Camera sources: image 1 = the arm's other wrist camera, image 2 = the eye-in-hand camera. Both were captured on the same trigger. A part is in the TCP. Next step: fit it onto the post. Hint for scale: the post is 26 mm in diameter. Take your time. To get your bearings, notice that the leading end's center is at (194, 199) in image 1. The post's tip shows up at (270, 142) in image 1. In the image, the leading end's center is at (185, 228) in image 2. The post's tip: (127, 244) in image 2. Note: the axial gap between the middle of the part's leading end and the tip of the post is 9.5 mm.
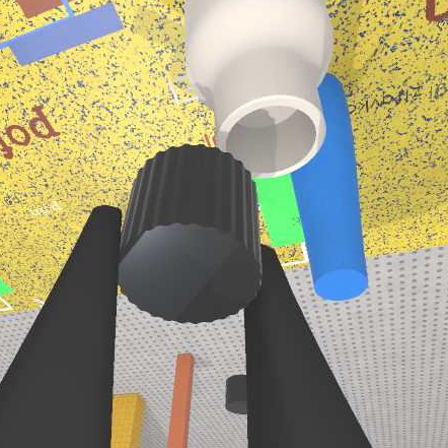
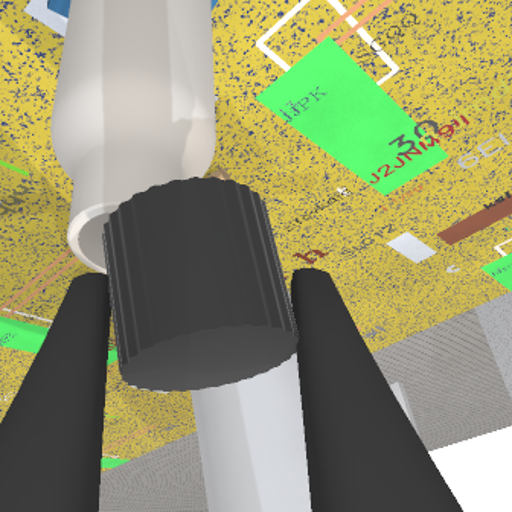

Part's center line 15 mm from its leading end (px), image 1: (190, 241)
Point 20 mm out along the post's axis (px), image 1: (280, 208)
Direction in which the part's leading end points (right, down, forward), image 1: [0.07, -0.74, 0.67]
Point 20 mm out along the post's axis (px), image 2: (122, 323)
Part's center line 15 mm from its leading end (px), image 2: (199, 301)
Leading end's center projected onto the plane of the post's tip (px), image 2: (185, 191)
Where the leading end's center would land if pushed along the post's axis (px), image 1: (193, 170)
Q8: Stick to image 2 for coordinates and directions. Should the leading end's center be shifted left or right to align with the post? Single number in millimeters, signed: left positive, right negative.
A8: +11
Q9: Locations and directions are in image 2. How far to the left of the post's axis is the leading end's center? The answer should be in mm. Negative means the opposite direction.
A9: -11
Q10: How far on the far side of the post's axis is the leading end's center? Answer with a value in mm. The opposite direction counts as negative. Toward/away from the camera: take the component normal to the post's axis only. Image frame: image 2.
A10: -17
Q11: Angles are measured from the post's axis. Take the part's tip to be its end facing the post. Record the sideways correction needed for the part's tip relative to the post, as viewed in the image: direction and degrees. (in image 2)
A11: Right, 10°
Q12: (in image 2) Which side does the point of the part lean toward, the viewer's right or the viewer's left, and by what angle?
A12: The viewer's left, 10°
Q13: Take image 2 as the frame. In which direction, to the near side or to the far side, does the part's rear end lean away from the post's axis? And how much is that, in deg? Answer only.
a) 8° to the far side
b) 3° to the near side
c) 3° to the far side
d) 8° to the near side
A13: a
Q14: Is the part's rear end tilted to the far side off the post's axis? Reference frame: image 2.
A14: Yes
